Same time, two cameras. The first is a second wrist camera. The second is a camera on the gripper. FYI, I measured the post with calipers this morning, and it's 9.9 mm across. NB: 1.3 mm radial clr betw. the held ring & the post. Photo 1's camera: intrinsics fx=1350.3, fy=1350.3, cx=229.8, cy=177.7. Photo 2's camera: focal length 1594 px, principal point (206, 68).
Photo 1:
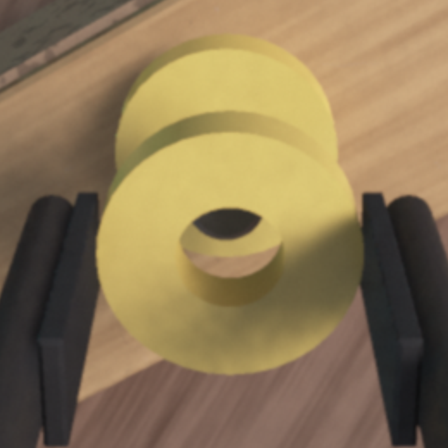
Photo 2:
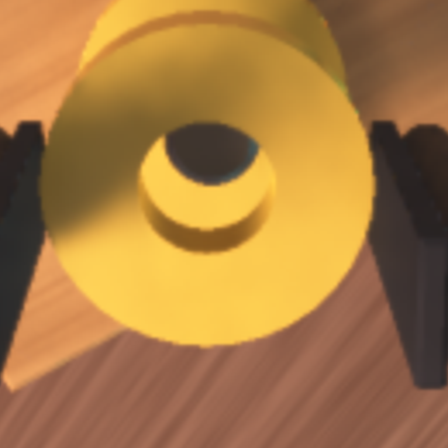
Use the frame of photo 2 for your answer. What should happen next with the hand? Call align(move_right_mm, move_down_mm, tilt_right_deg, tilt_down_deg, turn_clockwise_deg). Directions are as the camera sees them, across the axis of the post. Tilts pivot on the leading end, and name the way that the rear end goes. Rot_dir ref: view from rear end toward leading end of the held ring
align(0.5, -0.4, 0, 0, 0)
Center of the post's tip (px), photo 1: (226, 208)
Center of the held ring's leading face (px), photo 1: (230, 230)
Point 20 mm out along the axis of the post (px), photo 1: (225, 280)
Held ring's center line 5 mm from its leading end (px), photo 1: (230, 248)
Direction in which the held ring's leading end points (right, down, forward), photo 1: [0.00, -0.38, 0.93]
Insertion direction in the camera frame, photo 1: [0.00, -0.38, 0.93]
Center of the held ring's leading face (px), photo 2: (206, 166)
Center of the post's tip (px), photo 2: (212, 141)
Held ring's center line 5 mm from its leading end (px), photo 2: (206, 180)
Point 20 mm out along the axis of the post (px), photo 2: (212, 199)
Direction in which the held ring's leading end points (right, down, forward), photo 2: [0.00, -0.21, 0.98]
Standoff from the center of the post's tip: 0.8 cm
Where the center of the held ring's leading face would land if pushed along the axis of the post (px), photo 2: (206, 145)
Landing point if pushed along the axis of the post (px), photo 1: (230, 205)
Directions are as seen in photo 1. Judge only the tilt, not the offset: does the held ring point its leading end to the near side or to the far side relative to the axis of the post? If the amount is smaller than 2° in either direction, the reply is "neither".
neither
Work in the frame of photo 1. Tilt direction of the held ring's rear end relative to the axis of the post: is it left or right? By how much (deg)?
0°
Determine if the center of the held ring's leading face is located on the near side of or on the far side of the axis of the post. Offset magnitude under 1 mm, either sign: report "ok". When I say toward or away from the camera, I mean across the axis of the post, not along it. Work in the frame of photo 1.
ok
